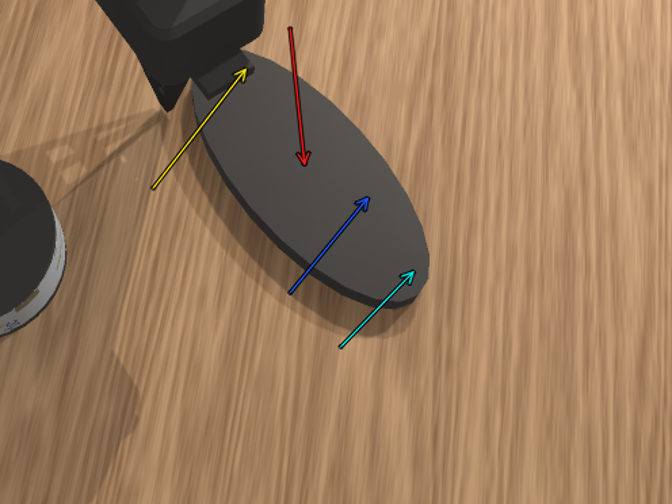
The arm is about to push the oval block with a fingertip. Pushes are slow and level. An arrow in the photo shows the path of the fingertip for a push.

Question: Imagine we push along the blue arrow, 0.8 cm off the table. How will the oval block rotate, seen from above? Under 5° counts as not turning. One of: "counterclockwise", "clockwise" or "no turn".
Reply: counterclockwise
